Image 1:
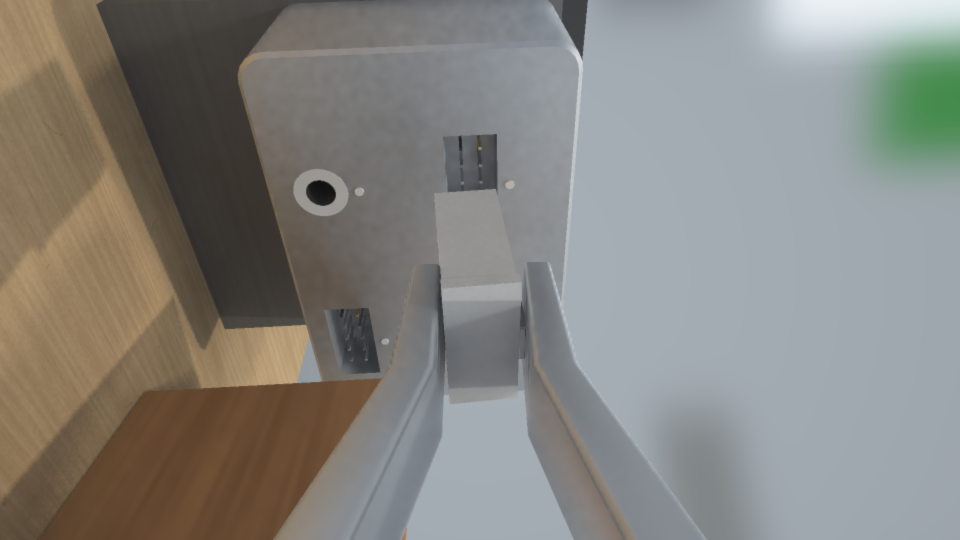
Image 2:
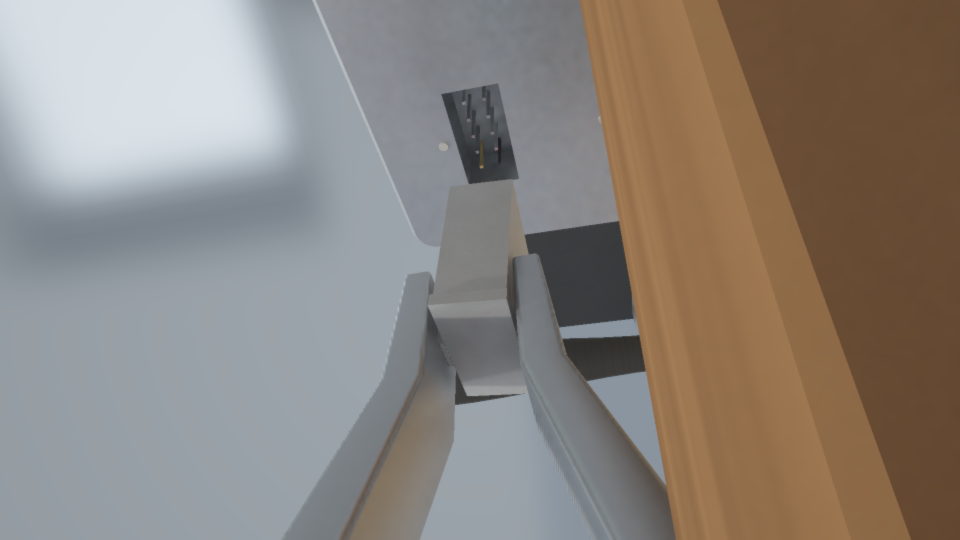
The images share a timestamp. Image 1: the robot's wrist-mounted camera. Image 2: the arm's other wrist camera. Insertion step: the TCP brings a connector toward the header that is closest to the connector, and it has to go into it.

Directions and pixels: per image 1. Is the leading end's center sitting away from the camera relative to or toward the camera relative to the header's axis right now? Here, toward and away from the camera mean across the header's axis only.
toward
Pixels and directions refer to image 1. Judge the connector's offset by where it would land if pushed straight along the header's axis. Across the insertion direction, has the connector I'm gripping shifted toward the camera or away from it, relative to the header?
It has shifted toward the camera.
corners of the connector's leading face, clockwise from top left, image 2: (450, 185), (512, 177), (532, 271), (478, 276)
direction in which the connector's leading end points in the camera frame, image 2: [0.07, -0.75, 0.66]
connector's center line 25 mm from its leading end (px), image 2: (485, 342)
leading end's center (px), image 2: (494, 231)
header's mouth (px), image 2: (482, 139)
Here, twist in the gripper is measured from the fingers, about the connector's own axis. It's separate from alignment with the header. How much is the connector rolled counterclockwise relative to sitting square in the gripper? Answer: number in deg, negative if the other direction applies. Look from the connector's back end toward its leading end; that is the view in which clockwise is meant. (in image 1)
0
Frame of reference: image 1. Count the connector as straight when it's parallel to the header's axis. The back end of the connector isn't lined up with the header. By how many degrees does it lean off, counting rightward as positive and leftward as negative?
+3°
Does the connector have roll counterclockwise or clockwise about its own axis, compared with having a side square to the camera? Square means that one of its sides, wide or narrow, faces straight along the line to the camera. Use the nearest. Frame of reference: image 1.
clockwise
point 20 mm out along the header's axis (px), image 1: (476, 236)
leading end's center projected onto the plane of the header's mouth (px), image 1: (462, 178)
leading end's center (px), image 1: (466, 244)
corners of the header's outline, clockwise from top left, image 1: (442, 136), (497, 134), (497, 230), (449, 232)
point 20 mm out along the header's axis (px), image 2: (481, 203)
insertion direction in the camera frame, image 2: [0.01, -0.76, 0.65]
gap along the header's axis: 25.8 mm
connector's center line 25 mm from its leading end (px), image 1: (481, 339)
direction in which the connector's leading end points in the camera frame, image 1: [-0.11, -0.63, 0.77]
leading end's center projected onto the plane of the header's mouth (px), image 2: (493, 145)
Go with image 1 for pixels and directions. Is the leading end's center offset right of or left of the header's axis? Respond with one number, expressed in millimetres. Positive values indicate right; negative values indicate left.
-1.9
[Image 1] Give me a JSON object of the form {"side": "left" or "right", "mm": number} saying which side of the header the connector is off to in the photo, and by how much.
{"side": "left", "mm": 1.9}
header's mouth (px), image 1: (471, 186)
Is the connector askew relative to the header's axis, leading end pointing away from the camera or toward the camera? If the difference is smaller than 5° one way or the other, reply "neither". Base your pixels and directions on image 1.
neither
